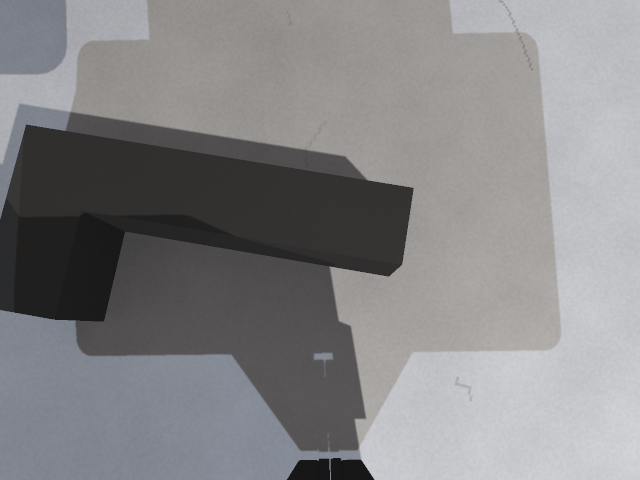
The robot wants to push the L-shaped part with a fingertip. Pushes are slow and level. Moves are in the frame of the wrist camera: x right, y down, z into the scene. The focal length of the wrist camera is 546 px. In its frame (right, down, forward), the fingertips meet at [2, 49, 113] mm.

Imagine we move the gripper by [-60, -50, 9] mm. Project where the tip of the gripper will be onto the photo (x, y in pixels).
[61, 235]

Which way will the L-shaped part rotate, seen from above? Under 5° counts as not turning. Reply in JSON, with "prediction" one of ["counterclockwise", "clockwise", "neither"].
{"prediction": "clockwise"}
